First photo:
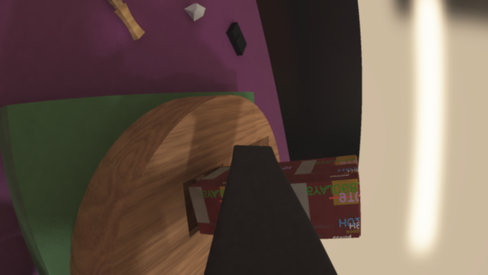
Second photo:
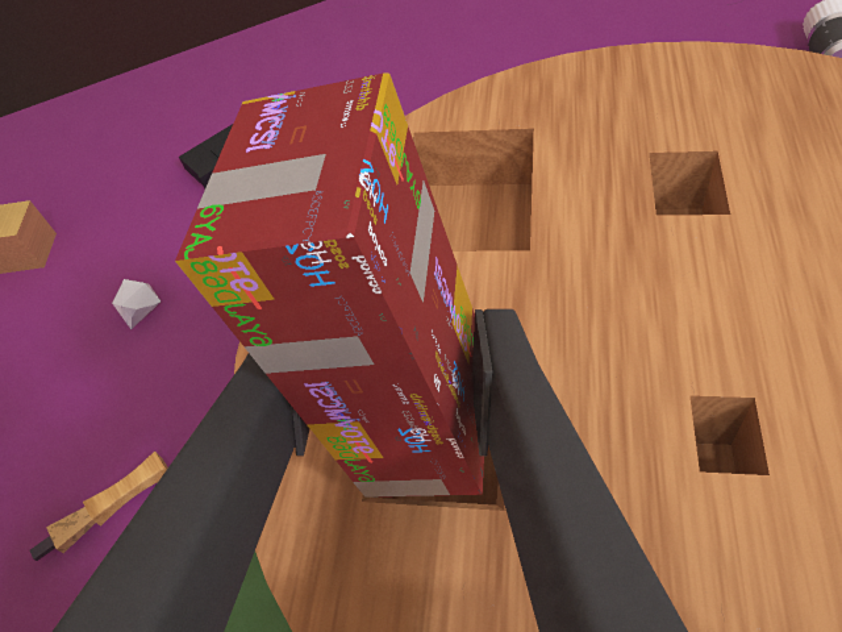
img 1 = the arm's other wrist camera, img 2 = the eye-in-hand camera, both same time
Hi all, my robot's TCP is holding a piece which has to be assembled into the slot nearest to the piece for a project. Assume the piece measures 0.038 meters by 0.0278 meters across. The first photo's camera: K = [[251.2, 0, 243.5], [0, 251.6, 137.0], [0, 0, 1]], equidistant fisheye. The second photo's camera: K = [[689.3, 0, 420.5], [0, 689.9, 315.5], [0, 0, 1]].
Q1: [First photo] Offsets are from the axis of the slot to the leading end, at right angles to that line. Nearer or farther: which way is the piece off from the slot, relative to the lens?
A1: Nearer
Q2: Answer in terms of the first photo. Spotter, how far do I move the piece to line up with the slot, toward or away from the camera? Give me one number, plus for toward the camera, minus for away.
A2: -3 mm
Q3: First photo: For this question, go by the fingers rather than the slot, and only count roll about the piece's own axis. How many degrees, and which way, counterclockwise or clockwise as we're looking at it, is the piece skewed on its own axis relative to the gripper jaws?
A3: 5.9 degrees clockwise
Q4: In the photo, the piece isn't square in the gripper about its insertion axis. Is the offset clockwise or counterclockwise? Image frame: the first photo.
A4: Clockwise
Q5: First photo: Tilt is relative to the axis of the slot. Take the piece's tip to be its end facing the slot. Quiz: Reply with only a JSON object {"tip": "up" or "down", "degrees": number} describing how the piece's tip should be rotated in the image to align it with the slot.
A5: {"tip": "up", "degrees": 8.3}
